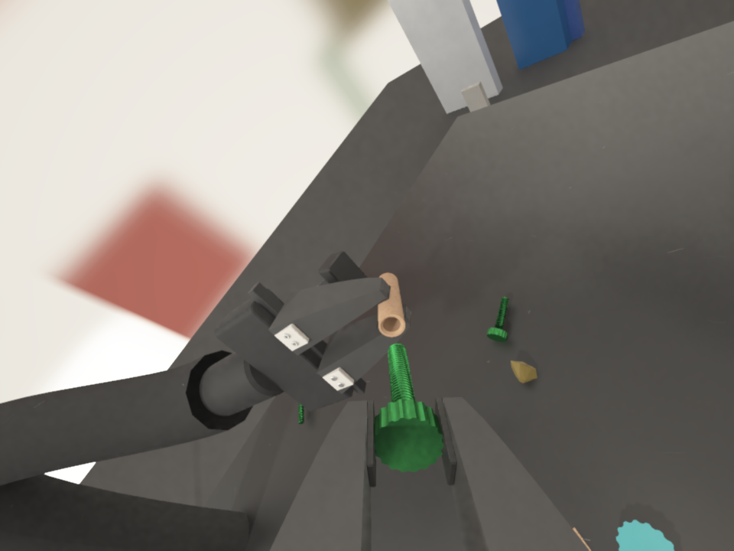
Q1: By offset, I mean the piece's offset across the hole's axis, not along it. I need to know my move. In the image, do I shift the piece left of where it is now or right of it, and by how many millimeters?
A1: Left of it, 1.5 mm
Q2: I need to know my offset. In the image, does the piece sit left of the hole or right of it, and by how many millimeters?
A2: Right of it, 1.5 mm
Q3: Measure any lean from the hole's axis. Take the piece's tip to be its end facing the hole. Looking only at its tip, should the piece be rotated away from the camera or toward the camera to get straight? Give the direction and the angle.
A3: Toward the camera, 7°
